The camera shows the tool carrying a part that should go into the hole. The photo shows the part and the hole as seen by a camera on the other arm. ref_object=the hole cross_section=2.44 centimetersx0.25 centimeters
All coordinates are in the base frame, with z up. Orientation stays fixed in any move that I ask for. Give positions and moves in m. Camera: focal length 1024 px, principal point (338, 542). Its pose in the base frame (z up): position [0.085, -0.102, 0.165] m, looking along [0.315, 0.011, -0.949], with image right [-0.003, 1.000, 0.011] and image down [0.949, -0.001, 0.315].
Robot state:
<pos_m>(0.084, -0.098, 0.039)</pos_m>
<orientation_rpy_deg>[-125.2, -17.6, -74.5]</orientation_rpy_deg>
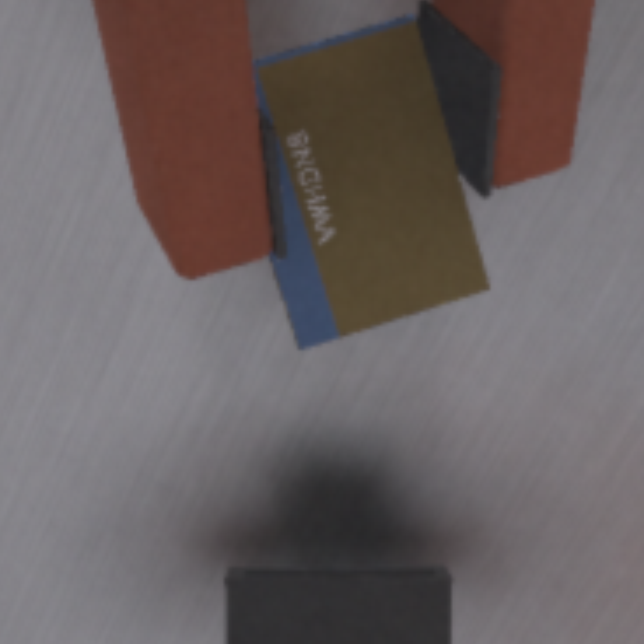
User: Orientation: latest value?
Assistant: [-125.2, -17.6, -74.5]

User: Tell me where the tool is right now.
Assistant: (0.084, -0.098, 0.039)
